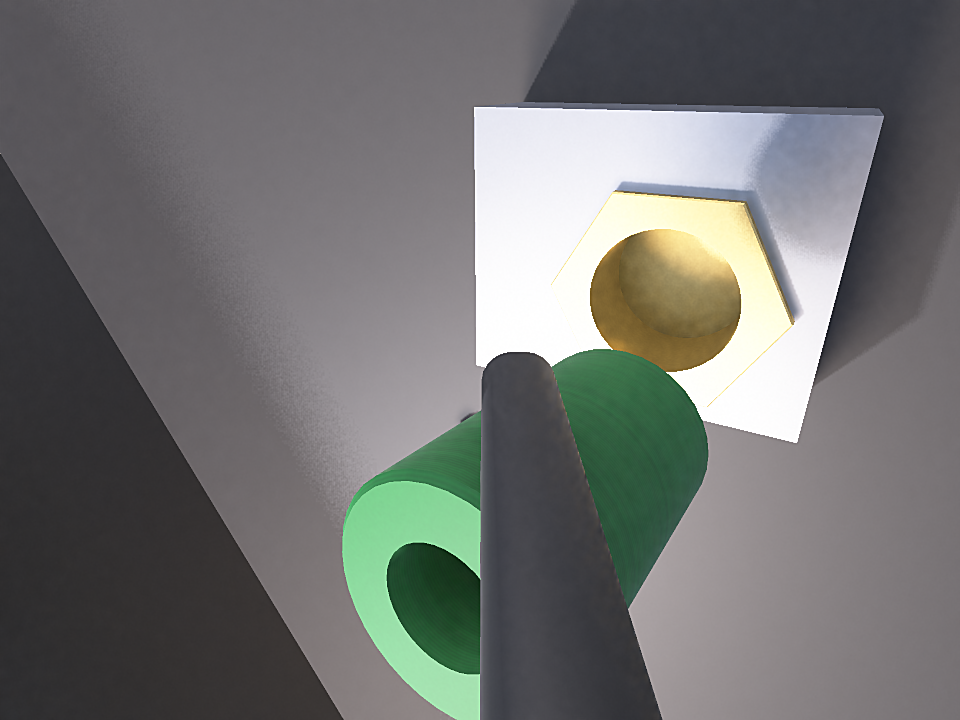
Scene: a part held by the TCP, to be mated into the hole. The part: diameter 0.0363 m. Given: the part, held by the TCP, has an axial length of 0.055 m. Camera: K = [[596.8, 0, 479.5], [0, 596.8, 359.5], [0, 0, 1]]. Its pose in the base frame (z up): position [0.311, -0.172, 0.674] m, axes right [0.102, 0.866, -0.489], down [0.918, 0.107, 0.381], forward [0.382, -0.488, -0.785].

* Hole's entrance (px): (660, 303)
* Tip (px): (611, 438)
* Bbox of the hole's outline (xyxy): [589, 228, 741, 371]
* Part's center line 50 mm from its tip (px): (466, 584)
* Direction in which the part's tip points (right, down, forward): [0.55, -0.28, 0.79]
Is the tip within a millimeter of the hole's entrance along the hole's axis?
No
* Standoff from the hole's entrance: 43.0 mm
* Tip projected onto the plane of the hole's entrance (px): (665, 355)
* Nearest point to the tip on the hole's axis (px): (603, 373)
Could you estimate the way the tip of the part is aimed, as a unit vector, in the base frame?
[0.10, 0.06, -0.99]
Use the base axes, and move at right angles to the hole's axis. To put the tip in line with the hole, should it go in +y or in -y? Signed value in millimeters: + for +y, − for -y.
-1.4
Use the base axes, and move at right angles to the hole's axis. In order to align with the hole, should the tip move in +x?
No
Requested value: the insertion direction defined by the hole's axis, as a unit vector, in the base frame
[0.00, 0.00, -1.00]
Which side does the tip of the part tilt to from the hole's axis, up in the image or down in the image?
Down
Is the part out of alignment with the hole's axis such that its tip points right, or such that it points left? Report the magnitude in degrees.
Right, 4 deg
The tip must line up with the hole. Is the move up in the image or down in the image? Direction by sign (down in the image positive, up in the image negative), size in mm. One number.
-13.4
